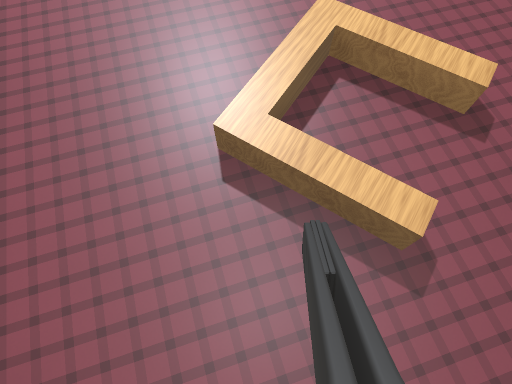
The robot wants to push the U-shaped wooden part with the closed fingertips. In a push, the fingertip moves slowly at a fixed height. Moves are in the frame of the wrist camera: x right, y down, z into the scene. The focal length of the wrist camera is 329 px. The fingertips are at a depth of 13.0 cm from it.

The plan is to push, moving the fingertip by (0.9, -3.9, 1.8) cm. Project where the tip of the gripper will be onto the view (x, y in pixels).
(327, 141)

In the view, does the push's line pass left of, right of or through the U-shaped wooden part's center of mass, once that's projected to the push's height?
Through it

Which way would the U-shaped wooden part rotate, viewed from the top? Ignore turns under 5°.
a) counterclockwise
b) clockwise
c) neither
c
